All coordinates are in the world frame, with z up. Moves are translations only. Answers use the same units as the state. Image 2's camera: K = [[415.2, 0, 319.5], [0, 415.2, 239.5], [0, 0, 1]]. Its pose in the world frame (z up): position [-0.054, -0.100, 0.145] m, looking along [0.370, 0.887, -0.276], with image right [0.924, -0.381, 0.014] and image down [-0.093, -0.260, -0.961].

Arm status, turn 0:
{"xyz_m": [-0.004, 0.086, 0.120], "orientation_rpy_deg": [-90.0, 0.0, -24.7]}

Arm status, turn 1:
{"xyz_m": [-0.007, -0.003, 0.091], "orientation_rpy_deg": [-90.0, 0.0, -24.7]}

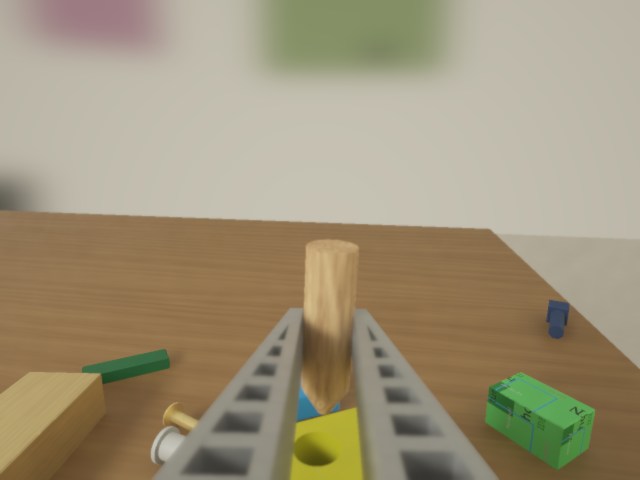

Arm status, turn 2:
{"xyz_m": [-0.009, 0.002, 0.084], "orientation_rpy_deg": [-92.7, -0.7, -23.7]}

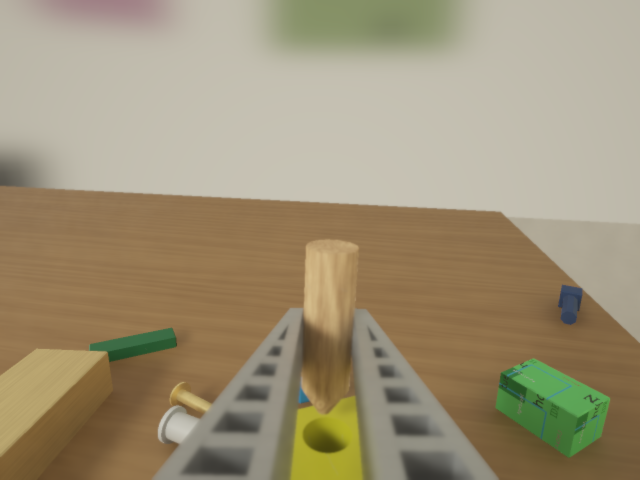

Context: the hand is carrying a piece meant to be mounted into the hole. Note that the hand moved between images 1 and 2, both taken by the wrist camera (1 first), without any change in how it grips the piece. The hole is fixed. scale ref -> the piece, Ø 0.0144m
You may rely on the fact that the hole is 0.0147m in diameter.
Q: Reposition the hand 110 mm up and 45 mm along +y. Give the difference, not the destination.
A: [0.000, 0.045, 0.110]
